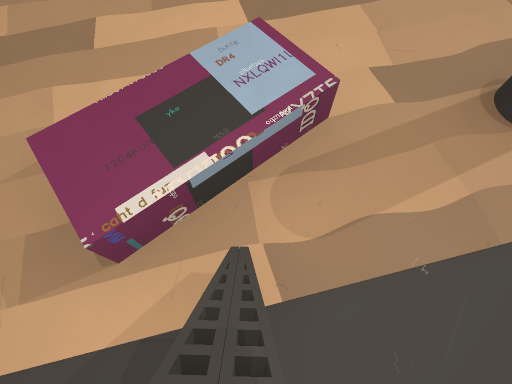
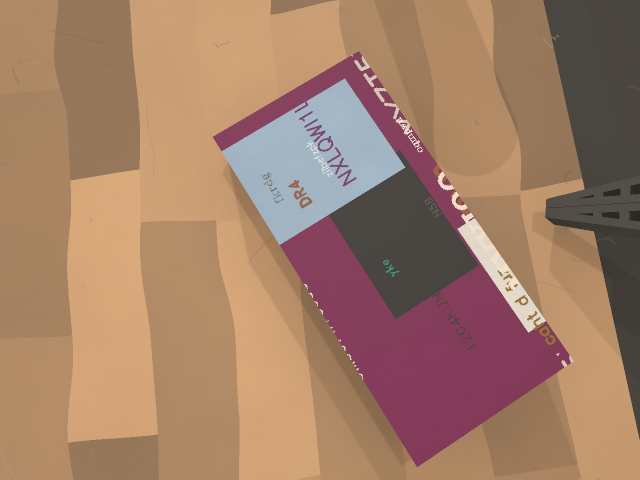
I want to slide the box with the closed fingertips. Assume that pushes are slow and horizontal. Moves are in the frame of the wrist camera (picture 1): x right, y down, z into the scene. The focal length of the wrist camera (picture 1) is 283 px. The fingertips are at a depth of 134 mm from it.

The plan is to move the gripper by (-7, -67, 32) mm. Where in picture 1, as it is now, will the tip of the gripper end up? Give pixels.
(230, 132)

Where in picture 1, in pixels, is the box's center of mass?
(196, 126)

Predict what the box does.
It slides, and turns counterclockwise by about 20° (seen from above).

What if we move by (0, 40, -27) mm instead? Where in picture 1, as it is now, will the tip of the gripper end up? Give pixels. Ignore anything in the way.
(236, 381)
